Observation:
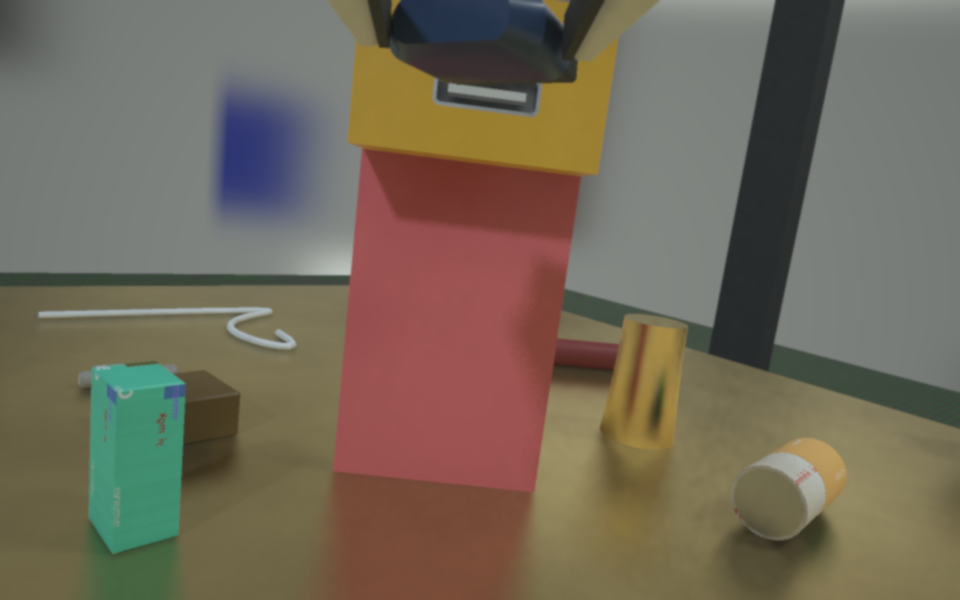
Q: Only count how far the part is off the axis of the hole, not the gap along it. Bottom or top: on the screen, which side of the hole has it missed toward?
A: bottom

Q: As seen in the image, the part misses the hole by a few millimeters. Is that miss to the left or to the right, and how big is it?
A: To the right, 4.5 mm

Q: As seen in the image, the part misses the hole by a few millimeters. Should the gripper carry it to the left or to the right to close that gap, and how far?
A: To the left, 4.5 mm

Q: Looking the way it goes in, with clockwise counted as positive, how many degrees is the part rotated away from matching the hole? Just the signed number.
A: -4

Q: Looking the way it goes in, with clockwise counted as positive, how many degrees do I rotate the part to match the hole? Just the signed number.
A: +4

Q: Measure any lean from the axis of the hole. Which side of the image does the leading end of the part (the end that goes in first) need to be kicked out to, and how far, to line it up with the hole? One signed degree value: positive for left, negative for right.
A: 24°

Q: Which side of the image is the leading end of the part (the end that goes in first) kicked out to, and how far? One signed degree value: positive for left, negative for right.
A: -24°

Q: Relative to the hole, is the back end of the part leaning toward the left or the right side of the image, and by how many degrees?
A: Toward the left side, 24 degrees

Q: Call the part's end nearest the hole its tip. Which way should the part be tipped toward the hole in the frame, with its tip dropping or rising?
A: rising
